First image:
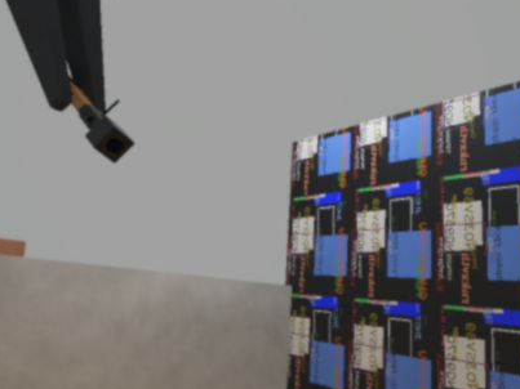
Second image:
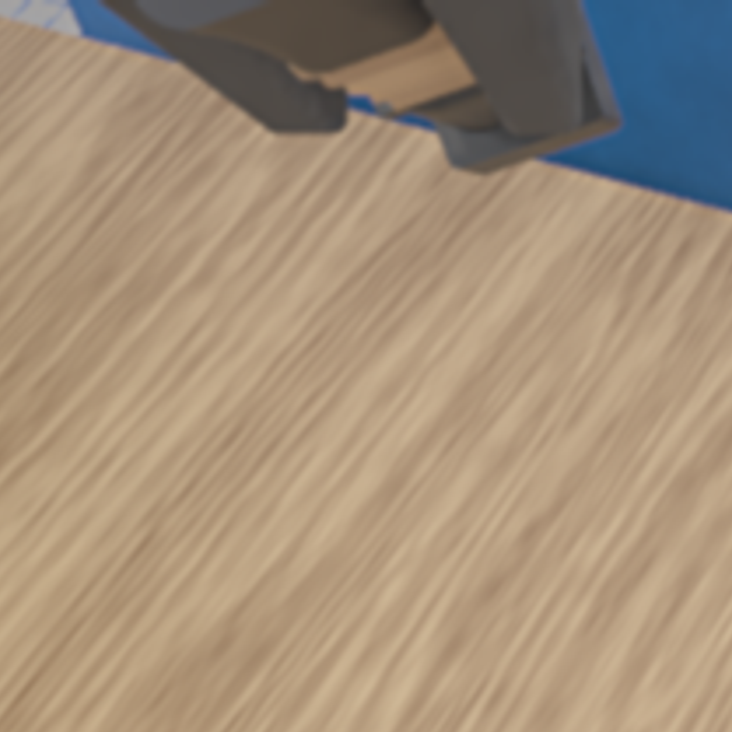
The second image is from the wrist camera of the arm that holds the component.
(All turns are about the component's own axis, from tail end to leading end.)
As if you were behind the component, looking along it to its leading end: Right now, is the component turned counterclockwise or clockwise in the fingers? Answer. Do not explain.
Counterclockwise
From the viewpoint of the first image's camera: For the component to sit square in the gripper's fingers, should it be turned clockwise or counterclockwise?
Counterclockwise
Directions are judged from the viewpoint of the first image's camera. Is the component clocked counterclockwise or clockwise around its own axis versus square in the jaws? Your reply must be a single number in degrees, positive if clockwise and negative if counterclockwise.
17
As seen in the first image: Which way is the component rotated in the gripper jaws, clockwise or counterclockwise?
Clockwise
